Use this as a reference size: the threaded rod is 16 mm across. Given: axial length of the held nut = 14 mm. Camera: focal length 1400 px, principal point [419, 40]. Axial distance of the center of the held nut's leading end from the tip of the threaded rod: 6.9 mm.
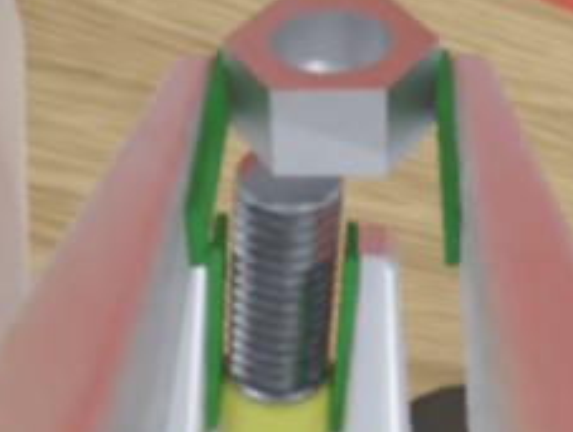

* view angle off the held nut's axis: 56.2°
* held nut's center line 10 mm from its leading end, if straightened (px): [338, 63]
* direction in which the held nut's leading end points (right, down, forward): [-0.01, 0.86, 0.51]
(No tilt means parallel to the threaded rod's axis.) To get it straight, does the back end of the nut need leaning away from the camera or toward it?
Toward the camera
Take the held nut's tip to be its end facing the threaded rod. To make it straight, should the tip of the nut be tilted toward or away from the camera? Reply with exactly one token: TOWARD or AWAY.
AWAY
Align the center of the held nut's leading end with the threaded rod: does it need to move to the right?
no
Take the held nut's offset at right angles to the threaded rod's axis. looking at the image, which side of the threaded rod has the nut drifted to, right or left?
right
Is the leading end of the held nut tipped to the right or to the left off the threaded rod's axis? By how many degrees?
right, 5.0°
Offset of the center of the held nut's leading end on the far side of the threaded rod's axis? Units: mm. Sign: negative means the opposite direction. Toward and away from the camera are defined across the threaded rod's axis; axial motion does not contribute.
2.9
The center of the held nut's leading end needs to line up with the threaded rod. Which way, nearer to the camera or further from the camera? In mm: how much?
nearer, 2.9 mm
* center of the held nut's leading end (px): [333, 122]
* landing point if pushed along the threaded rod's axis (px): [330, 162]
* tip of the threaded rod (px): [289, 171]
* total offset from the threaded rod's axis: 6.3 mm
